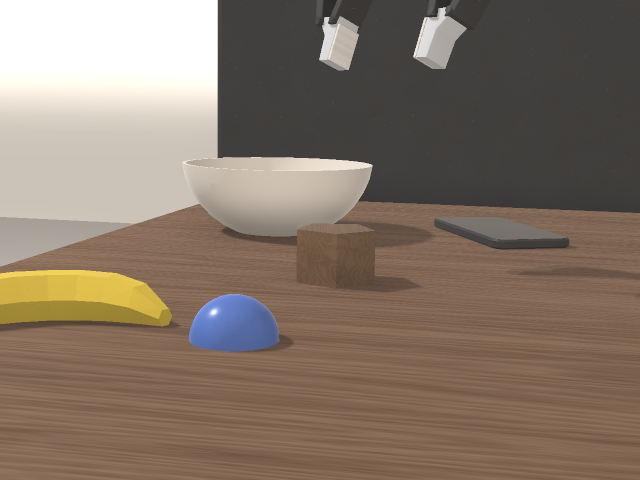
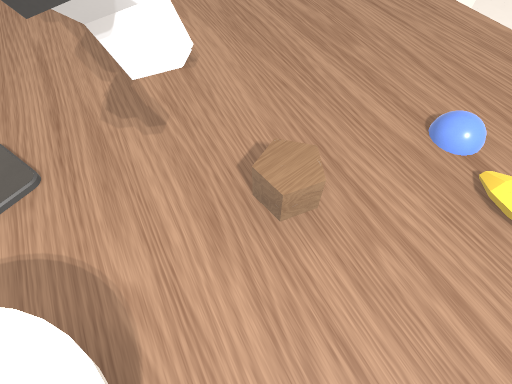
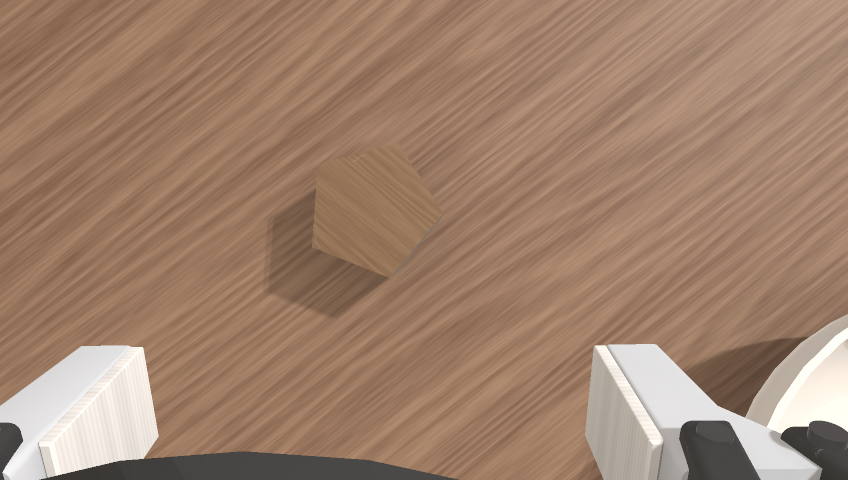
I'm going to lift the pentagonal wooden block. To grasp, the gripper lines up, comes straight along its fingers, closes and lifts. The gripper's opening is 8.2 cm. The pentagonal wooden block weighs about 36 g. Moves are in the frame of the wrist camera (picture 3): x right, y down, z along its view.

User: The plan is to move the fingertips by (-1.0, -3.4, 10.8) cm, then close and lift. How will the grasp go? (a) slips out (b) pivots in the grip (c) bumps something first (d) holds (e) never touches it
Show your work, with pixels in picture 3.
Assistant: Open fingertips: (262, 226) and (480, 226)
Their height above the table: 3.6 cm
Way in: clear.
The fingers overlap it by 0.2 cm from their tips.
They meet a corner or a slope.
That's too steep for friction to hold.
Answer: a
